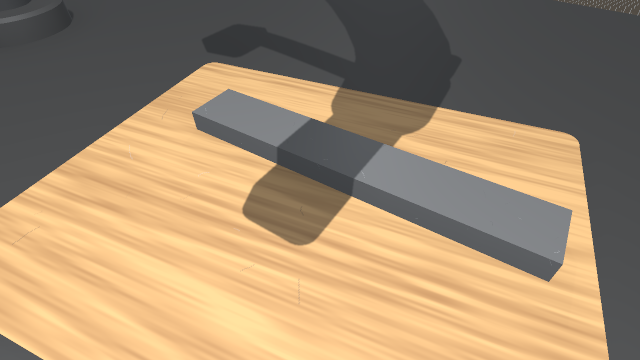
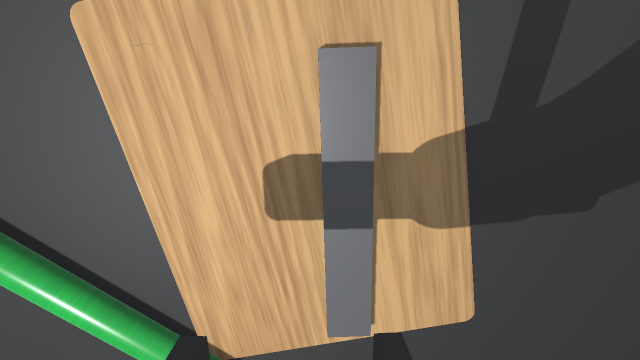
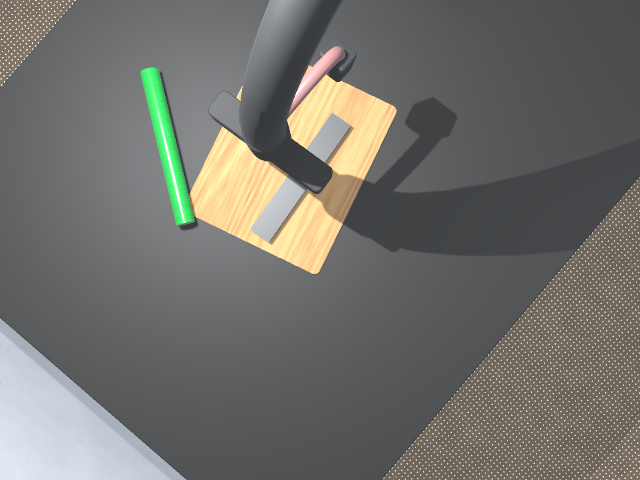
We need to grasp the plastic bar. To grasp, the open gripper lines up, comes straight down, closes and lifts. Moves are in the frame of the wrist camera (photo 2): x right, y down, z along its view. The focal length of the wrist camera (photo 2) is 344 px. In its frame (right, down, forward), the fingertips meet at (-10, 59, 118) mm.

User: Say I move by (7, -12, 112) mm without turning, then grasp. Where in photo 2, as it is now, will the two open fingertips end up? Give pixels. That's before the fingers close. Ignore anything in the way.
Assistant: (273, 249) and (357, 248)

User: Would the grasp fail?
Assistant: Yes.

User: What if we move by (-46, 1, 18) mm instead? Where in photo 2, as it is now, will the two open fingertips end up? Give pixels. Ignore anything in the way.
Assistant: (107, 330) and (249, 328)

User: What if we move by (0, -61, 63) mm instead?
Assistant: (247, 175) and (354, 173)
